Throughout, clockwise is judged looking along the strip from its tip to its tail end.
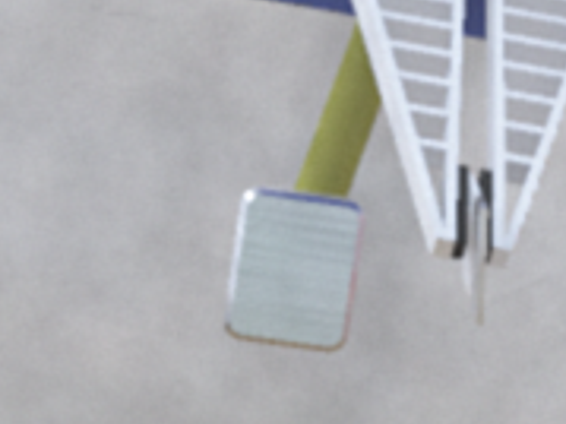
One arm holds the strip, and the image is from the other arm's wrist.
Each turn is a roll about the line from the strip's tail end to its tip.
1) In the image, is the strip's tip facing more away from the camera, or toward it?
toward

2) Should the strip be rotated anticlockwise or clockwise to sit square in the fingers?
clockwise

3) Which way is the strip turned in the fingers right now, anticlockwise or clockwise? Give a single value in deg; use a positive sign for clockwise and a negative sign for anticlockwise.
-9
